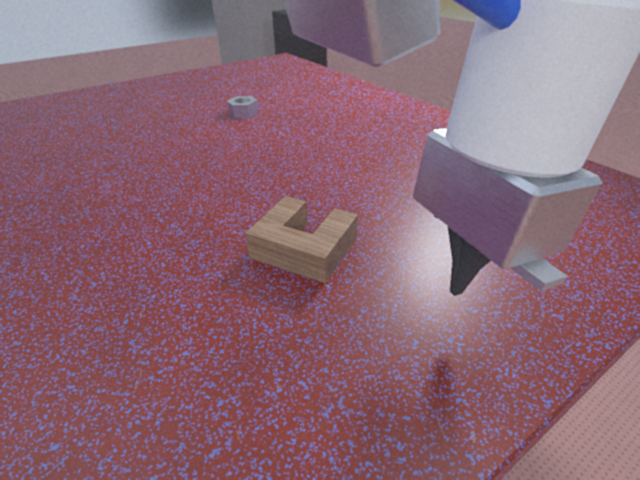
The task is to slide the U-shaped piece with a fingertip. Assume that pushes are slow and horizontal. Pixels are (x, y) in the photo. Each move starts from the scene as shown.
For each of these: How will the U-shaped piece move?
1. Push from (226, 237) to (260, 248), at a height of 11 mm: It slides, and turns counterclockwise by about 10° (seen from above).
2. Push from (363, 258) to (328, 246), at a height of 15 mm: It slides along with almost no turn.
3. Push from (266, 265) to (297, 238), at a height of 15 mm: It slides along with almost no turn.
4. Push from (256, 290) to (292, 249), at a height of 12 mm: It slides along with almost no turn.
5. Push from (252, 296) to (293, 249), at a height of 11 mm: It slides along with almost no turn.
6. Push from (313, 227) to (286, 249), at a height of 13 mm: It slides along with almost no turn.
